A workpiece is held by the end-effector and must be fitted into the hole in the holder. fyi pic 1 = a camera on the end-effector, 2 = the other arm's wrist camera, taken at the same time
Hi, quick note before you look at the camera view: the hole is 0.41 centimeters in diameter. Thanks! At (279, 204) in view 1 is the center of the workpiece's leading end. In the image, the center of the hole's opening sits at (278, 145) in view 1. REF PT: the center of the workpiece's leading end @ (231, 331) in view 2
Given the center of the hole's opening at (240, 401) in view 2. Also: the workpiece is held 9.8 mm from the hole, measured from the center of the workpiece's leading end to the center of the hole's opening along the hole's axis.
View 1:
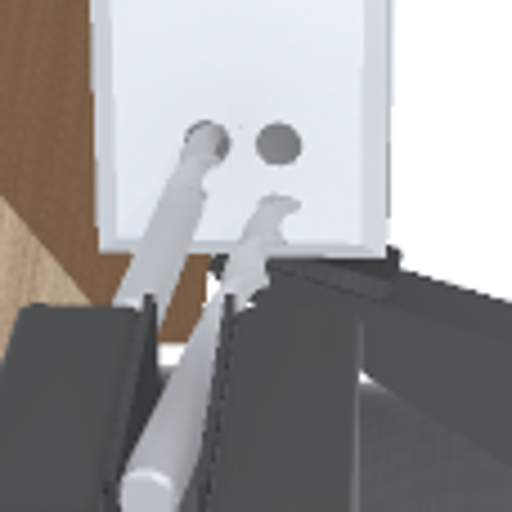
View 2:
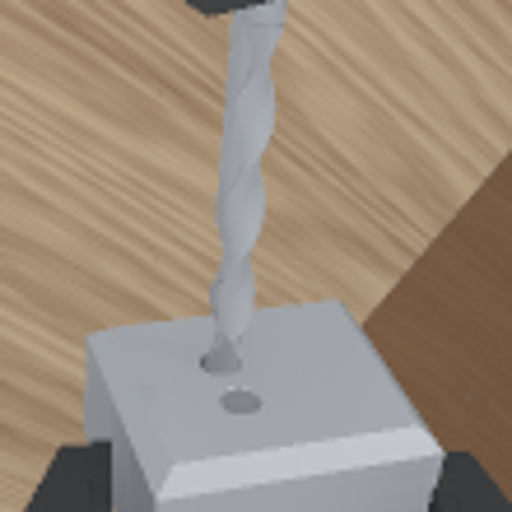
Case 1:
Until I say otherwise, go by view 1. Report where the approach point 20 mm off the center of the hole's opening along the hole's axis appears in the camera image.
(257, 218)
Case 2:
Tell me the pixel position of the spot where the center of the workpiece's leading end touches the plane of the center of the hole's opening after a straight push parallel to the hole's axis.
(289, 168)
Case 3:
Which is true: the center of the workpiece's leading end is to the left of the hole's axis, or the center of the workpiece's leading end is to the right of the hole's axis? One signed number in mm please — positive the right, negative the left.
1
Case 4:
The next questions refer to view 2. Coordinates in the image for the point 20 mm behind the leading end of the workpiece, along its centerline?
(251, 141)
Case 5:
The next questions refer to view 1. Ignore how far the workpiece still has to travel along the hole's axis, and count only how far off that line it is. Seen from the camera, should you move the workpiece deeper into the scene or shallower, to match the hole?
Shallower
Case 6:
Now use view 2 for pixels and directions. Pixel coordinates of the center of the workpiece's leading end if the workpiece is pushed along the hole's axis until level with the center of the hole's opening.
(222, 410)
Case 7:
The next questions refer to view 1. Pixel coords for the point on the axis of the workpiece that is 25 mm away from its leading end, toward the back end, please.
(233, 306)
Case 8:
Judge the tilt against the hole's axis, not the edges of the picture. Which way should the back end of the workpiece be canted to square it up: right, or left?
It should be canted right.
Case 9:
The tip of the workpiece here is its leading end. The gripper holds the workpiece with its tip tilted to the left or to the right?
The tip is tilted to the right.
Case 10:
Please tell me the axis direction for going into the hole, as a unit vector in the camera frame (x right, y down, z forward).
[0.02, -0.29, 0.96]
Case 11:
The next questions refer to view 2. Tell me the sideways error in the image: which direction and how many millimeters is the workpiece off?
Left, 2 mm
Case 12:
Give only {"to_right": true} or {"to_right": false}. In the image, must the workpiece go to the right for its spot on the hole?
{"to_right": true}
